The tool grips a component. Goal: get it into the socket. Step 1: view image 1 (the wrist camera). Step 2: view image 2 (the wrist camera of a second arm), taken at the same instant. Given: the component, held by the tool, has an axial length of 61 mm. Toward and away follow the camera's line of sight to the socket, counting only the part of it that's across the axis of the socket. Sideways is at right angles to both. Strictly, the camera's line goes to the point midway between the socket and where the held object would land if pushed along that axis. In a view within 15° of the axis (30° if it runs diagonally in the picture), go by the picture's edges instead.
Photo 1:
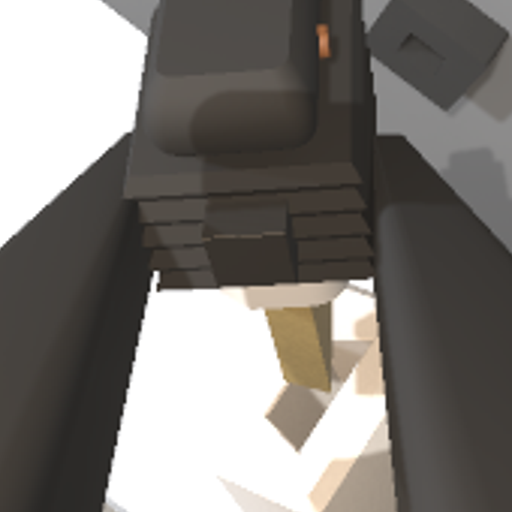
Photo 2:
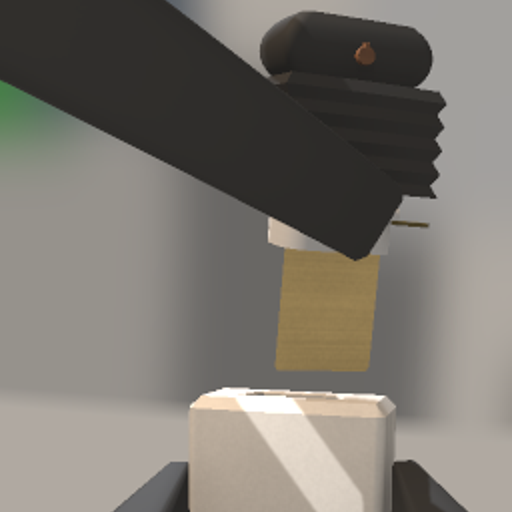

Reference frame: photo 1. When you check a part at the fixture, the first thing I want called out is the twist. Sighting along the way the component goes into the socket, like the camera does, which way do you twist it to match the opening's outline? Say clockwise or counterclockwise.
clockwise
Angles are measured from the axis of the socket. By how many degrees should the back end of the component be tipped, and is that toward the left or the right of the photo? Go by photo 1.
8°, toward the left.
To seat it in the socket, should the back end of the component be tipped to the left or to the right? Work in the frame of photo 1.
left
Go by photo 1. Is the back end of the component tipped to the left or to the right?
right
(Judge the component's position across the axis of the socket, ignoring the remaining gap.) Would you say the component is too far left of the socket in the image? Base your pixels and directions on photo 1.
No
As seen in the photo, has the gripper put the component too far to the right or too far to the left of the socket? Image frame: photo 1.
It has put it too far to the right.
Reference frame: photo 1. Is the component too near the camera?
No
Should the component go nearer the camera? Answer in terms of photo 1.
Yes
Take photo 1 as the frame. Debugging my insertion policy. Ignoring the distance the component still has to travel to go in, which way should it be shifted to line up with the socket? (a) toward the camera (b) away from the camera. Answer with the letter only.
a
